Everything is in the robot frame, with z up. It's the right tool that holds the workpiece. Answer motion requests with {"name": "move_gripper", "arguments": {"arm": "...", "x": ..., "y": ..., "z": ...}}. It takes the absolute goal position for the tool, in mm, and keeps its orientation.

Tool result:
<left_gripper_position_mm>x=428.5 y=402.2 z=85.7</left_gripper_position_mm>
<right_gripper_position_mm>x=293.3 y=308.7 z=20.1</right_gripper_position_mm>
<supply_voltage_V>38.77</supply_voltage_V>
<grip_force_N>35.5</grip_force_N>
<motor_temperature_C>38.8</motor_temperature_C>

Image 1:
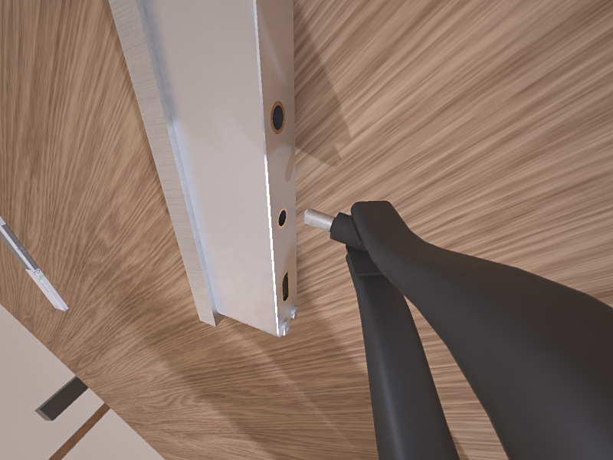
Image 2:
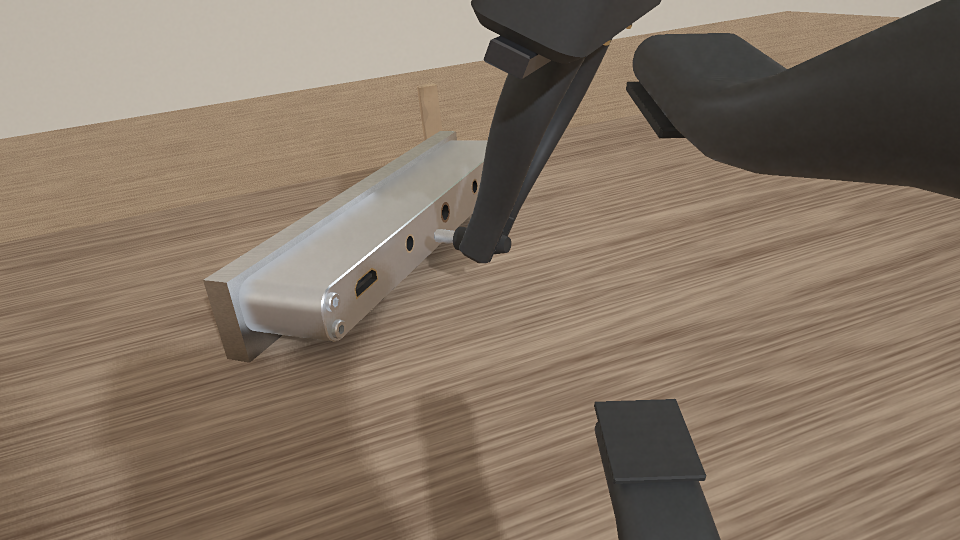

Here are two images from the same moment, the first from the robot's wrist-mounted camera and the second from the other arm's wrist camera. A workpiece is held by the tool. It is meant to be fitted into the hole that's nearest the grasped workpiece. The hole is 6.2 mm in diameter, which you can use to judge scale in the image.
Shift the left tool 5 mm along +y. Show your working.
Now at x=428.5 y=402.2 z=85.7
Move by x=0.0 y=5.0 z=0.0
x: 428.5 + 0.0 = 428.5
y: 402.2 + 5.0 = 407.2
z: 85.7 + 0.0 = 85.7
Answer: {"name": "move_gripper", "arguments": {"arm": "left", "x": 428.5, "y": 407.2, "z": 85.7}}
